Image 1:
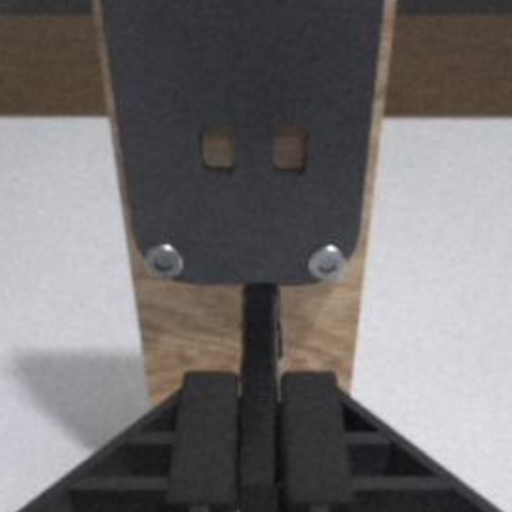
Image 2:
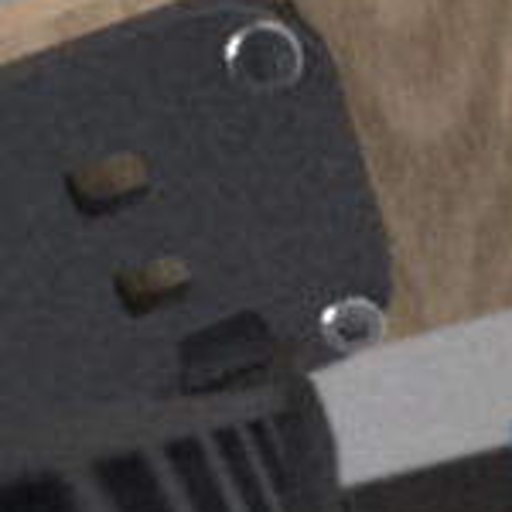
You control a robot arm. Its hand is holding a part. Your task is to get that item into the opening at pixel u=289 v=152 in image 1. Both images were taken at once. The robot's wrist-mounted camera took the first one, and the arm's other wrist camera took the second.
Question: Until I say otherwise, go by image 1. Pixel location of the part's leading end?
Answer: (262,304)

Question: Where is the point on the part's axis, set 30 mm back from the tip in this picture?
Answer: (259,472)

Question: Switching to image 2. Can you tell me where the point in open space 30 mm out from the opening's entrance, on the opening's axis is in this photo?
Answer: (73,362)

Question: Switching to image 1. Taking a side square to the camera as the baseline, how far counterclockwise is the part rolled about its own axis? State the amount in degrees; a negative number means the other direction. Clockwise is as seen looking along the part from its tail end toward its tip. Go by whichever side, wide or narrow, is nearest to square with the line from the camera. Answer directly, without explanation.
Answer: +4

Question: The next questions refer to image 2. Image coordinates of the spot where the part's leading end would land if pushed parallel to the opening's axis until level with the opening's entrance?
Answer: (231,187)

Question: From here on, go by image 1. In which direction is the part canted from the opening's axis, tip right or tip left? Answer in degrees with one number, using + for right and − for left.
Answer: -1

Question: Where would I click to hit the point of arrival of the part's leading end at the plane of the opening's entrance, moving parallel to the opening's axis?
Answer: (265,220)

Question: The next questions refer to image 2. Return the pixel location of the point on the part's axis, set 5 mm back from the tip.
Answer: (232,382)

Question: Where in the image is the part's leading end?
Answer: (226,349)

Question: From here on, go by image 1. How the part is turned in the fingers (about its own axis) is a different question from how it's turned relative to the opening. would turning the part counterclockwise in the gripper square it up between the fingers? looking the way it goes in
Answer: no

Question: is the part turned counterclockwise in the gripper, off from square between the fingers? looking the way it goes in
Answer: yes

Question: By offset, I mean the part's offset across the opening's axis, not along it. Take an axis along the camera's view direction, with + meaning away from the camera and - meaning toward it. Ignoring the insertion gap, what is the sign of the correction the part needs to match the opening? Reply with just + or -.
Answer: -

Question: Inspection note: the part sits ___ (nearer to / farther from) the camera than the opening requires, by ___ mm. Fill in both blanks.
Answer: Farther from, 11.3 mm

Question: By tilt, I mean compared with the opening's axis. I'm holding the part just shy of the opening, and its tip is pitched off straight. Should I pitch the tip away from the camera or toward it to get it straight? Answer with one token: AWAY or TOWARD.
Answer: AWAY

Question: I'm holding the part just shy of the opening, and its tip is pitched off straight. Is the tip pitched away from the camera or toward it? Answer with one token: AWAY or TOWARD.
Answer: TOWARD

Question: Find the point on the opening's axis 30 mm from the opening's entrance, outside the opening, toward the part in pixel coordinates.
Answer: (292,233)

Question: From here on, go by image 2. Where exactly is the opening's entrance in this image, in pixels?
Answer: (107,187)
